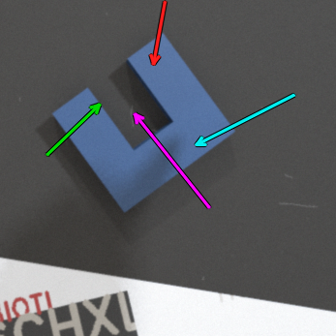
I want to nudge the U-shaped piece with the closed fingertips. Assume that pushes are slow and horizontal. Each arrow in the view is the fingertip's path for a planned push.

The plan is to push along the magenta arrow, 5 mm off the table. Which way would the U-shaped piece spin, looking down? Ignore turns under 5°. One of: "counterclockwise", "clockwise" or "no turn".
no turn
